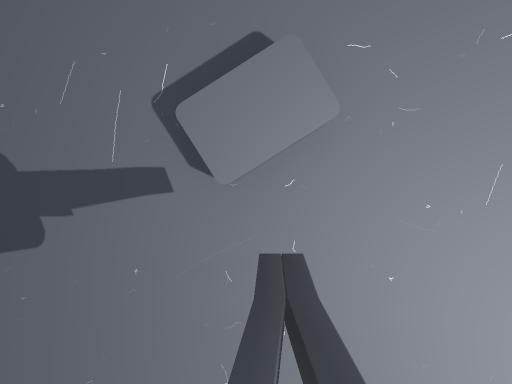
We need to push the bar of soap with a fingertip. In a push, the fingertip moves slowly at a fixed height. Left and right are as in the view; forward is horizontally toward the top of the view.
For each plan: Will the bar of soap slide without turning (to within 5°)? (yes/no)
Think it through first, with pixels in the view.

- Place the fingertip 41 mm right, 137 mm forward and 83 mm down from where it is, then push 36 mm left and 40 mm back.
Center of mass: [257, 115]
Path: [329, 35] to [277, 94]
The line of the push goes through the center of mass.
That leaves almost no lever to turn it.
Answer: yes
